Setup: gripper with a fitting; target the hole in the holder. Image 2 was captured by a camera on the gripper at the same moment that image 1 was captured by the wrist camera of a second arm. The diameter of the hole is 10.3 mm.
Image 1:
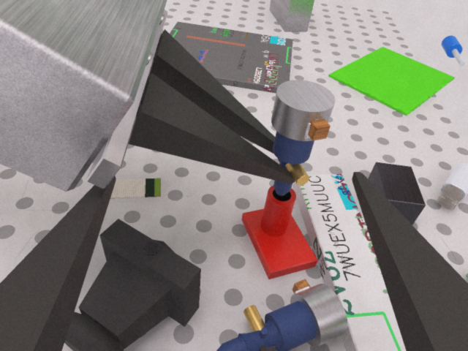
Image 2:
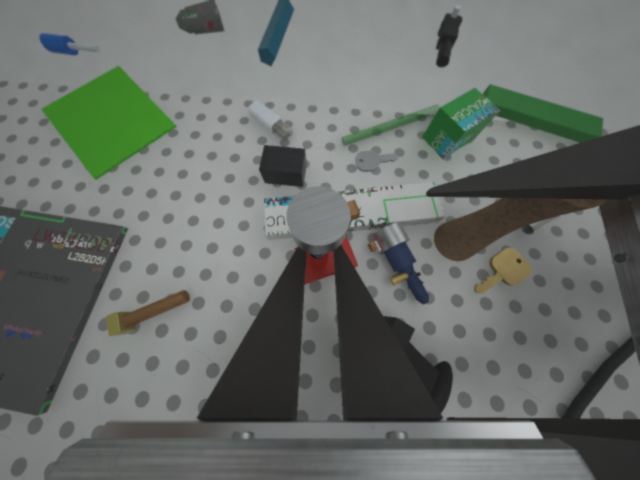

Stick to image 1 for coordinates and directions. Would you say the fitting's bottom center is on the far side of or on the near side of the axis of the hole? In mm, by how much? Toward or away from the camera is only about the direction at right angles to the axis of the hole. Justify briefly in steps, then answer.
Image 1: bottom at (280, 192), hole at (281, 194)
Image 2: bottom at (319, 251), hole at (317, 251)
Let g be the gap along the axis, d the offset away from image 1's camera, and s the offset to the right in image 1
s ≈ -0.8 mm
In image 1 it looks 0.8 mm out along the axis: 0.7 g + 0.71 d = 0.8
In image 2 it looks 1.2 mm across the axis (right is positive): -0.94 d + 0.33 s = 1.2
Solving: g = 2.7 mm, d = -1.6 mm
Answer: 1.6 mm to the near side

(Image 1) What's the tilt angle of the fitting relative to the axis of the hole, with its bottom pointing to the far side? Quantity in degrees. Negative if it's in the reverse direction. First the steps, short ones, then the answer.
Bottom at (280, 192)
50 mm back along its center line: (300, 114)
If it were straight, that would be at (300, 114)
The difference has a component of 0.0 px to the near side
At about 1.25 px/mm, that's 0.0 / 1.25 = 0.0 mm
Its rear end leans asin(0.0 / 50) = 0° that way
Answer: 0
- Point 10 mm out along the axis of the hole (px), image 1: (285, 181)
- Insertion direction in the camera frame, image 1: [-0.09, 0.72, 0.69]
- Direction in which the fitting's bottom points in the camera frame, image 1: [-0.09, 0.72, 0.69]
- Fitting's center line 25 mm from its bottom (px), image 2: (318, 240)
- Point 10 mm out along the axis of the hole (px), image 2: (317, 247)
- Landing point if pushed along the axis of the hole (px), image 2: (319, 252)
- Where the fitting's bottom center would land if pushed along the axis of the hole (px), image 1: (279, 195)
